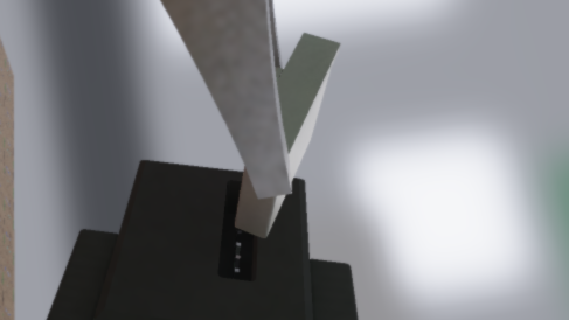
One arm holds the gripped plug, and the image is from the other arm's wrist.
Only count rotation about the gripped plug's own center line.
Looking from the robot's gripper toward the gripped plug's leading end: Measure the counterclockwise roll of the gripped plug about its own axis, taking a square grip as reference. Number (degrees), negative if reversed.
-18
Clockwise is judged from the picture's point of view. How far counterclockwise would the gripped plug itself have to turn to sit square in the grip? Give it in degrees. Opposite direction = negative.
18
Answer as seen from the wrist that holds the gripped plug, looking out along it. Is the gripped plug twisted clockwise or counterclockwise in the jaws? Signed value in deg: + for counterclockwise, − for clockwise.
-18
